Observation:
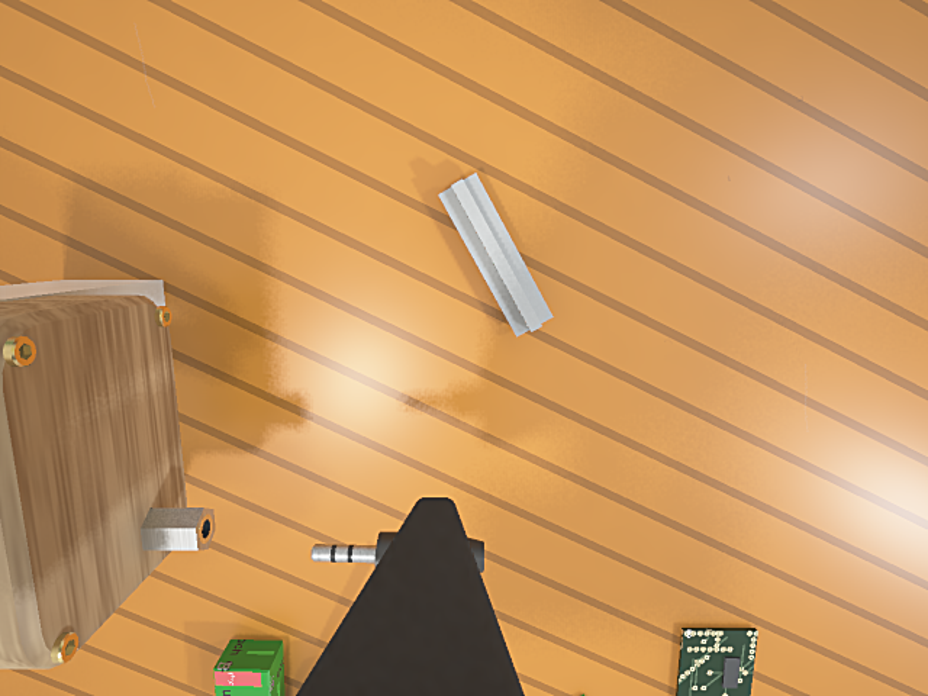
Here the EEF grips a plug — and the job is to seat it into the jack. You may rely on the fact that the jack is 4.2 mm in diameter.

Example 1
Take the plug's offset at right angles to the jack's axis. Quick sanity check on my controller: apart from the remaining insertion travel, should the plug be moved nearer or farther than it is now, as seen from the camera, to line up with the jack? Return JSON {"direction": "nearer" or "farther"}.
{"direction": "farther"}
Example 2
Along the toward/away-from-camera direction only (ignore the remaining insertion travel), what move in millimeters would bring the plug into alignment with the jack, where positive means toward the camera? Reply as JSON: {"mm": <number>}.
{"mm": -9.0}
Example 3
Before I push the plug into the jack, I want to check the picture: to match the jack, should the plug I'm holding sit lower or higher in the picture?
higher
